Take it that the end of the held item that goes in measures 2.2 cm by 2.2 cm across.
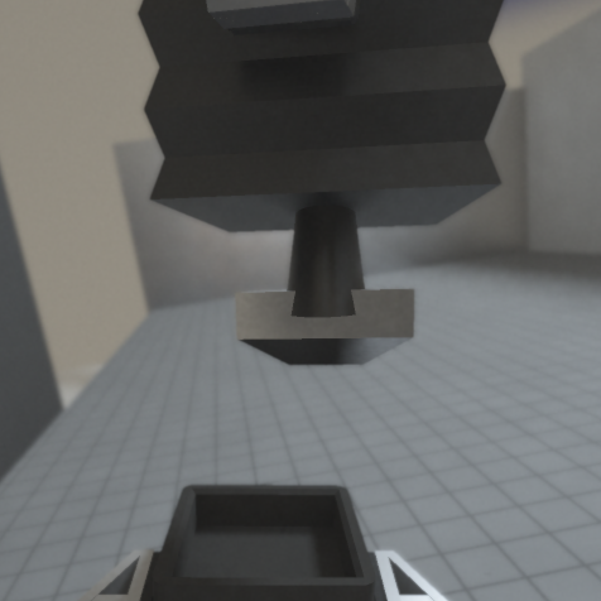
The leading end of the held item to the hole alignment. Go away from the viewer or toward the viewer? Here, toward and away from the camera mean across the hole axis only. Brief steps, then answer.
Tip at (326, 360), hole at (265, 526)
Gap along the axis ≈ 26.7 mm
Pushed straight in, it lands at (320, 525)
Its miss has a component of 2.1 px away from the viewer
Scale that way ≈ 3.25 px/mm
Offset = 2.1 / 3.25 = 0.6 mm
Answer: Toward
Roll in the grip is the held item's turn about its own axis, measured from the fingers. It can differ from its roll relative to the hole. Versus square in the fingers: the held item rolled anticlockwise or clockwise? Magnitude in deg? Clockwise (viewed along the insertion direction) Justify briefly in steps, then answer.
Across its tip, its midline runs from (292, 360) to (361, 359)
Square in the fingers, that would run from (294, 359) to (360, 361)
So it's rolled about 14° anticlockwise
Answer: Anticlockwise, 14 degrees
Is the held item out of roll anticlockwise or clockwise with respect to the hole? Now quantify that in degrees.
Clockwise, 8 degrees
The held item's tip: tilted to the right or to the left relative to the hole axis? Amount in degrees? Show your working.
Tip at (326, 360)
30 mm back along its center line: (325, 141)
If it were straight, that would be at (335, 137)
The difference has a component of 9.5 px to the left
At about 7.5 px/mm, that's 9.5 / 7.5 = 1.3 mm
Its tail end leans asin(1.3 / 30) = 2° that way, so its tip points to the right
Answer: Right, 2 degrees
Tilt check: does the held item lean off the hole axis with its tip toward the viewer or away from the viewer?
Toward
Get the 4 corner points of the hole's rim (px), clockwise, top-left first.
(195, 489), (335, 490), (357, 574), (171, 573)
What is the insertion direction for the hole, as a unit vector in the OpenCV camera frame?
[-0.02, 0.97, 0.25]
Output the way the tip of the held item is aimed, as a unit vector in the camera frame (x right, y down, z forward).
[0.02, 0.98, 0.17]
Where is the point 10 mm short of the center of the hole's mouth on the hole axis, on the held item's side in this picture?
(265, 467)
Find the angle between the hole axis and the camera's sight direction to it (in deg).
60 degrees
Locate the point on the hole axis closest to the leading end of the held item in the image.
(266, 359)
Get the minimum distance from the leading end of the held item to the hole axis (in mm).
8.7 mm
